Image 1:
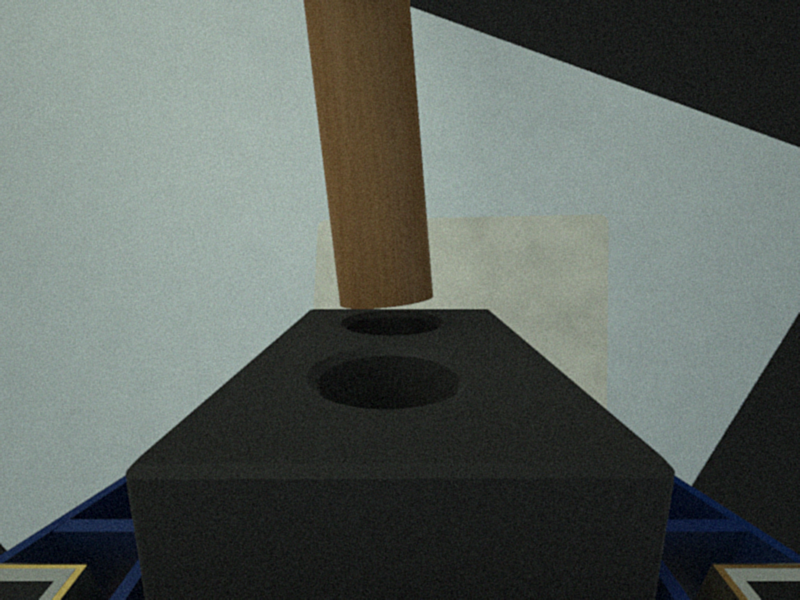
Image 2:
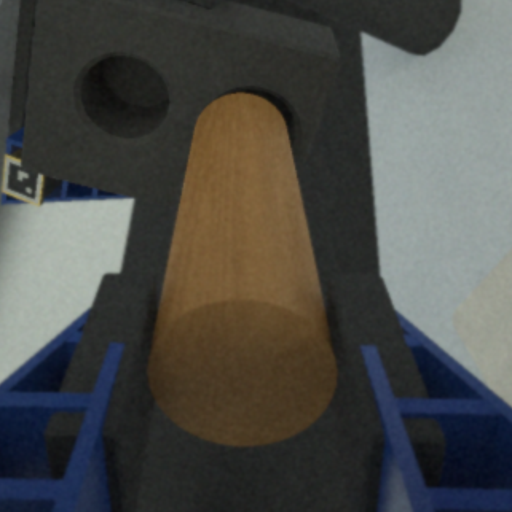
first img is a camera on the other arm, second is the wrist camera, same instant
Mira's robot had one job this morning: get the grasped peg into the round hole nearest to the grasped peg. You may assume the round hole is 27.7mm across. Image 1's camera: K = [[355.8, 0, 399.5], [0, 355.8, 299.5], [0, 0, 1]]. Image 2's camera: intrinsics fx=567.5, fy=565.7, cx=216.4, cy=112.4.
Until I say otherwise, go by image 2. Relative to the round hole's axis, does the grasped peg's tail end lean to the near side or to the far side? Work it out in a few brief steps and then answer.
If it were straight, the grasped peg would be seen about 28° from end-on
It's seen about 23° from end-on
Its tail end leans 28 - 23 = 5° to the near side, so its tip points to the far side
=> near side
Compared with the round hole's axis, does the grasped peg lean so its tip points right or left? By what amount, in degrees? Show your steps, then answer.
Tip at (240, 137)
50 mm back along its center line: (241, 229)
If it were straight, that would be at (228, 244)
The difference has a component of 11.3 px right
At about 4.73 px/mm, that's 11.3 / 4.73 = 2.4 mm
Its tail end leans asin(2.4 / 50) = 3° that way, so its tip points left
=> 3° left
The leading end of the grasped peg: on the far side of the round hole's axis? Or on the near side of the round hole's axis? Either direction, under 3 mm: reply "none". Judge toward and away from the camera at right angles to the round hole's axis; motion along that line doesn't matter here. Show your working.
Image 2: tip at (240, 137), round hole at (250, 133)
Image 1: tip at (386, 299), round hole at (392, 321)
Let g be the gap along the axis, d the offset away from image 2's camera, and s the offset to the right in image 2
s ≈ -2.8 mm
In image 2 it looks 1.4 mm out along the axis: 0.45 g + 0.89 d + 0.02 s = 1.4
In image 1 it looks 6.3 mm out along the axis: 0.97 g + 0.04 d + 0.24 s = 6.3
Solving: g = 7.3 mm, d = -2.0 mm
=> none
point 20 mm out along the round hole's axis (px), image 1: (392, 255)
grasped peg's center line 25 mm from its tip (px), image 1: (378, 213)
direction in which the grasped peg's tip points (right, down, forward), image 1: [0.09, 0.98, 0.15]
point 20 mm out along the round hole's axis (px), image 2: (247, 166)
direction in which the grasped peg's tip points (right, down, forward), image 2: [0.04, -0.35, 0.94]
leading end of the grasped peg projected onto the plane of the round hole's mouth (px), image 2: (241, 126)
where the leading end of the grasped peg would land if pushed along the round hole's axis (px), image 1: (387, 323)
